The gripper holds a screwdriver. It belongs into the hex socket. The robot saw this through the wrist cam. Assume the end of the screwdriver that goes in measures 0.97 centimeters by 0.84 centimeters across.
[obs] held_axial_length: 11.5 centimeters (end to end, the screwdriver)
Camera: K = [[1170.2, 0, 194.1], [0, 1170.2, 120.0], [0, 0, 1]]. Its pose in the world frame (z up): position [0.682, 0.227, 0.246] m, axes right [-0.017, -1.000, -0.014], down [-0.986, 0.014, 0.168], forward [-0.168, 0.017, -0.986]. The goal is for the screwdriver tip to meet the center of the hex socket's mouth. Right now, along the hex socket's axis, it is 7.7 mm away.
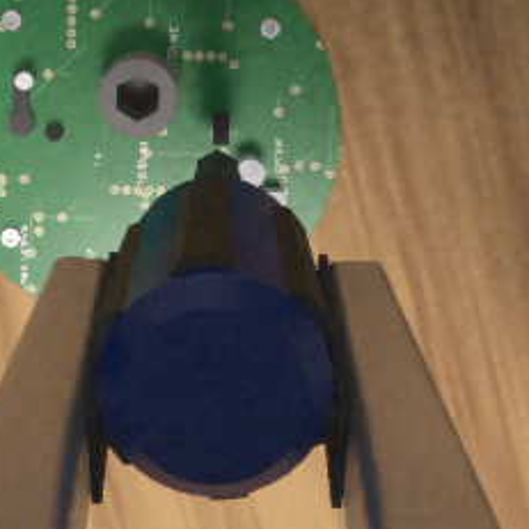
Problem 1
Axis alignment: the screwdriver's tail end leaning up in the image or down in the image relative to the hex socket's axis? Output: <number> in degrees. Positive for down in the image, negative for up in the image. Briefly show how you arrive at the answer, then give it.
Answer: Tip at (217, 171)
50 mm back along its center line: (216, 237)
If it were straight, that would be at (219, 235)
The difference has a component of 1.5 px down in the image
At about 5.93 px/mm, that's 1.5 / 5.93 = 0.3 mm
Its tail end leans asin(0.3 / 50) = 0° that way
Answer: 0
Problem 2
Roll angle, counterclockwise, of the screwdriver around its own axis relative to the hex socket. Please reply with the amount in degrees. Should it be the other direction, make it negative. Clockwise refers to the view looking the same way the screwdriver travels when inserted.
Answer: 1
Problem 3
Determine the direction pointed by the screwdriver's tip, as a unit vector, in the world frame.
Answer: [0.00, -0.01, -1.00]
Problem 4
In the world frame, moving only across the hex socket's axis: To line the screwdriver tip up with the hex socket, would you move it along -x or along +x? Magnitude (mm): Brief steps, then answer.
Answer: Move right ≈ -16.8 mm, along [-0.02, -1.00, 0.00]
Move down in the image ≈ -13.9 mm, along [-1.00, 0.02, 0.00]
x: -16.8 × -0.02 + -13.9 × -1.0 = 14.2 mm
Answer: +x, 14.2 mm
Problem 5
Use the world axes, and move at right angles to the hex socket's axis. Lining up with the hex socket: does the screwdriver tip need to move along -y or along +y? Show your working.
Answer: Move right ≈ -16.8 mm, along [-0.02, -1.00, 0.00]
Move down in the image ≈ -13.9 mm, along [-1.00, 0.02, 0.00]
y: -16.8 × -1.0 + -13.9 × 0.02 = 16.5 mm
Answer: +y
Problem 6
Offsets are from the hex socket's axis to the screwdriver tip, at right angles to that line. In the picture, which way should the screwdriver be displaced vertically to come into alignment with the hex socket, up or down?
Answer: Up
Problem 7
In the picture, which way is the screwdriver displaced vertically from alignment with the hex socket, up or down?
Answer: Down
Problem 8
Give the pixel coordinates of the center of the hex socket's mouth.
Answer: (137, 98)
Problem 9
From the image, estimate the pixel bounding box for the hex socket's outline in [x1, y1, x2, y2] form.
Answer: [116, 75, 158, 120]
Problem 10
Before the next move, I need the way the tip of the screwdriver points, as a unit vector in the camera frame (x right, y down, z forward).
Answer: [0.02, -0.17, 0.98]
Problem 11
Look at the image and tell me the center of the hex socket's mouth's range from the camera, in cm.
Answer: 24.6 cm
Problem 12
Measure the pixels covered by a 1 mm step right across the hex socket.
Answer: 4.8
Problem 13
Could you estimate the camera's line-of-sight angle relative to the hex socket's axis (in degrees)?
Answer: 9°
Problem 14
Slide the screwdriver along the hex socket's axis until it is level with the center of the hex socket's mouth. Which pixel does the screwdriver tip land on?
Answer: (217, 163)
